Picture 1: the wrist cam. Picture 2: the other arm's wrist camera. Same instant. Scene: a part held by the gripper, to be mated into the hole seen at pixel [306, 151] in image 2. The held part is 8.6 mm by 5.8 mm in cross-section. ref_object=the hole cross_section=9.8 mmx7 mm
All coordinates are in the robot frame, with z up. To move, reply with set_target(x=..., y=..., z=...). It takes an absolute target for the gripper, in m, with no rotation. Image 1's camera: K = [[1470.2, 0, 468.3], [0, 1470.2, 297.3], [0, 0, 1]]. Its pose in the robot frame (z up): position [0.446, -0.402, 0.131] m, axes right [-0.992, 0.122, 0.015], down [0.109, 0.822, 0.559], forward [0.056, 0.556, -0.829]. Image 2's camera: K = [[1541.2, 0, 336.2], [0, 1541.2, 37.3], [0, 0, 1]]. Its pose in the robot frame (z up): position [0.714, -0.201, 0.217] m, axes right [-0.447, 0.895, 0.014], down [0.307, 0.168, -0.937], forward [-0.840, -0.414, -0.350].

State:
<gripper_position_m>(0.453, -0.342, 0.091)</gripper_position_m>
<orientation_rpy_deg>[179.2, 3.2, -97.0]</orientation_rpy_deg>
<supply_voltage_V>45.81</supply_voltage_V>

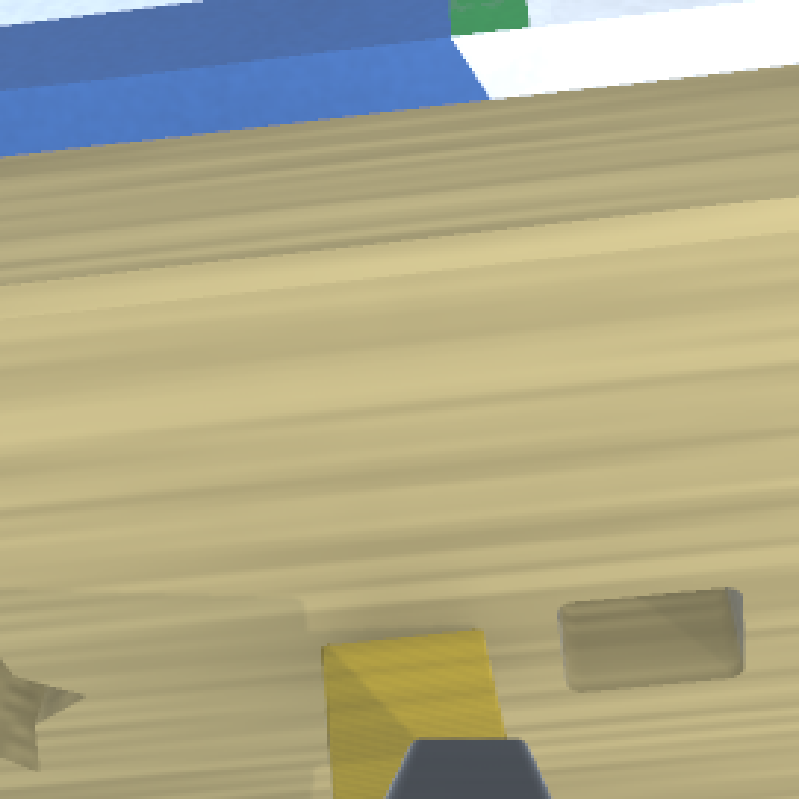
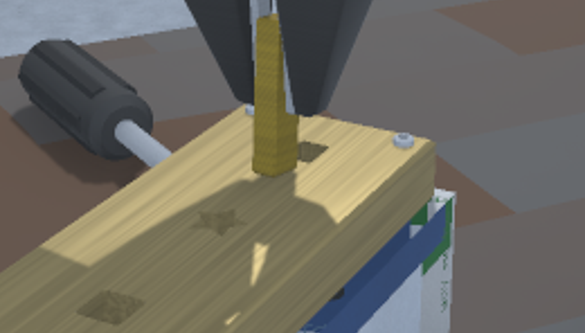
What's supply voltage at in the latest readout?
45.81 V

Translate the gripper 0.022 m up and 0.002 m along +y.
set_target(x=0.453, y=-0.340, z=0.113)
